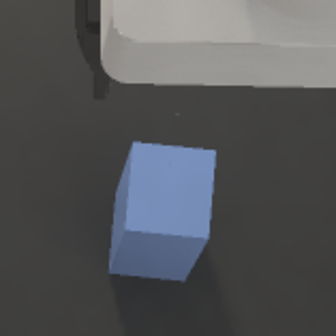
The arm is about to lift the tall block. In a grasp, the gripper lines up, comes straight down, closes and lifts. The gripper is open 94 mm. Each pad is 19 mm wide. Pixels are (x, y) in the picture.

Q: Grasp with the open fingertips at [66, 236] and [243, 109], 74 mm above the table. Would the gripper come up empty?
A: Yes.
